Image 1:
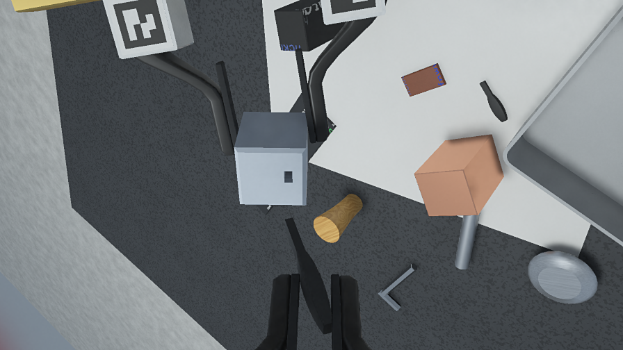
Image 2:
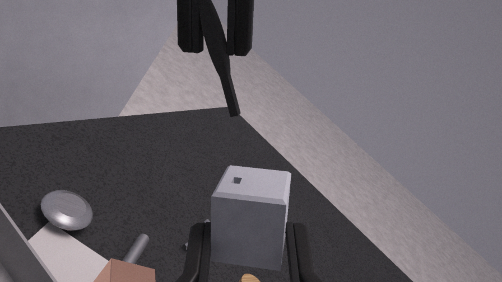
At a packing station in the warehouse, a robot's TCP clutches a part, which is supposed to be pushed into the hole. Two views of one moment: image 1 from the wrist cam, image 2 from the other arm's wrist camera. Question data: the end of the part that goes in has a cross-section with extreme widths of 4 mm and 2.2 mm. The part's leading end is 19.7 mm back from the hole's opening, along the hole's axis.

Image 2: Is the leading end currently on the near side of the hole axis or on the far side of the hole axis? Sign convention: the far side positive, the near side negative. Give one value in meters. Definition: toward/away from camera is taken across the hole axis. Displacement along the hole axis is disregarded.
0.001

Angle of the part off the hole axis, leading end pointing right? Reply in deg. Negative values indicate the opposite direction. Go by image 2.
16.8

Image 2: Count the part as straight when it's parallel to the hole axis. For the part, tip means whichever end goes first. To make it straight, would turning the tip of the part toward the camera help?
No

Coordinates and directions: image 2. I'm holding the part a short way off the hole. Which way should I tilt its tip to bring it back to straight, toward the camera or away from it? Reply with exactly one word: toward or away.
away

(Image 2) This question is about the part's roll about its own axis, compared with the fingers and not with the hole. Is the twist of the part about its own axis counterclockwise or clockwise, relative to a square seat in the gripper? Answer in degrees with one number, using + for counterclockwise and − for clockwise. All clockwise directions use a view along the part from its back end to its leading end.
-1.2

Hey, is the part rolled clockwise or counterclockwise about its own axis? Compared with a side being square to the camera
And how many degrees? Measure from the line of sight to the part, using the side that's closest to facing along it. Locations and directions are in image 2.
Unclear from this view: probably between 20.0° clockwise and 14.0° counterclockwise. I'd look again from closer, or from another side.
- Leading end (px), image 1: [288, 223]
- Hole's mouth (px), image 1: [288, 177]
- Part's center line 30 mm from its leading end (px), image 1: [324, 318]
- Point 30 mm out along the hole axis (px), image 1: [281, 247]
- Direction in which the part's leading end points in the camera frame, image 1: [-0.30, -0.65, 0.70]
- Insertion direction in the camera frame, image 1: [0.02, -0.59, 0.81]
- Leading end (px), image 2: [235, 115]
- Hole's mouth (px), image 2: [236, 180]
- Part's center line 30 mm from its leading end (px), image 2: [207, 8]
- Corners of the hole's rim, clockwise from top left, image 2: [233, 177], [242, 177], [239, 183], [231, 182]
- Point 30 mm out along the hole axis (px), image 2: [240, 80]
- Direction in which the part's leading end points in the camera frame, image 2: [0.25, 0.95, 0.17]
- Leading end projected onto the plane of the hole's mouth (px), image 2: [233, 178]
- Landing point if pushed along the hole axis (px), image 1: [292, 179]

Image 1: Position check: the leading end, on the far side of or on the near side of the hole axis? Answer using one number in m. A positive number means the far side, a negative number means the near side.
0.001

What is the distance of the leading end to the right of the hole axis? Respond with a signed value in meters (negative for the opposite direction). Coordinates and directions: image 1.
0.001

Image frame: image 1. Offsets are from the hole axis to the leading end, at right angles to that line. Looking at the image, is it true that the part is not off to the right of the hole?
No
